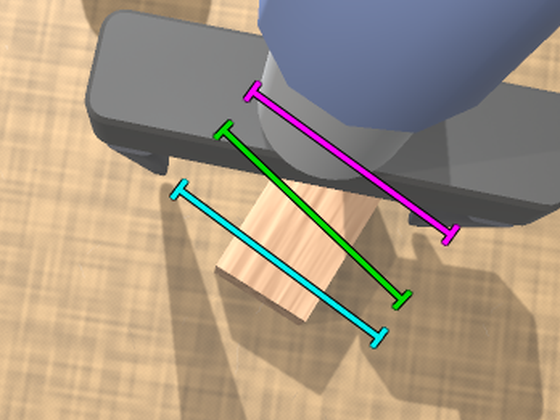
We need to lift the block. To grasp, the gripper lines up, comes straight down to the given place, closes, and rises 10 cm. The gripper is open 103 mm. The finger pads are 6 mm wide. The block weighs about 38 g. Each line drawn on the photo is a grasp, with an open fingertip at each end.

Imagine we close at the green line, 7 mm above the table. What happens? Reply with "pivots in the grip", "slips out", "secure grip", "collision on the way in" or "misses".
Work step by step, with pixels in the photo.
Open fingertips: (223, 130) and (402, 300)
Way in: clear.
The fingers overlap it by 16 mm from their tips.
Width at the pads: 43 mm
Once gripped, the pads press on it about 10° from head-on.
Weight: about 38 g
Center of mass: (298, 231), 11 mm horizontally from the middle of where it's gripped
The pads can hold that.
Answer: secure grip
